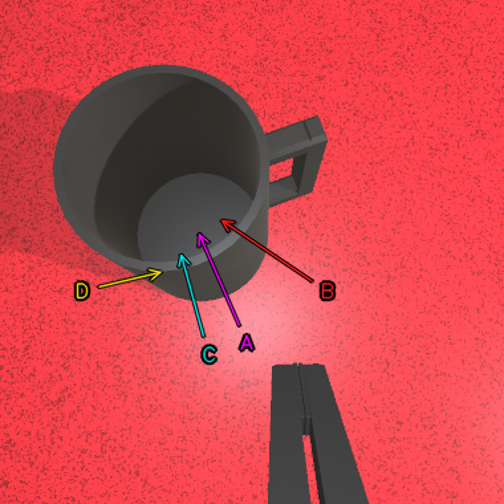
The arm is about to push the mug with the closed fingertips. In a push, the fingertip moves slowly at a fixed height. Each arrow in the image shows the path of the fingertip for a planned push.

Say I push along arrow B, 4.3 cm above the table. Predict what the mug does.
It slides along with almost no turn.
